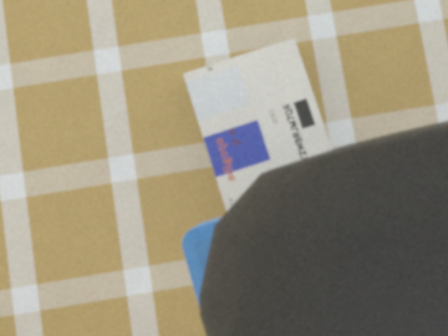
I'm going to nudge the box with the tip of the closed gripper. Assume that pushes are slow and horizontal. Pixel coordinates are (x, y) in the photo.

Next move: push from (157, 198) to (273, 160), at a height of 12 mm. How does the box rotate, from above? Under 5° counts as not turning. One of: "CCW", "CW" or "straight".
CCW
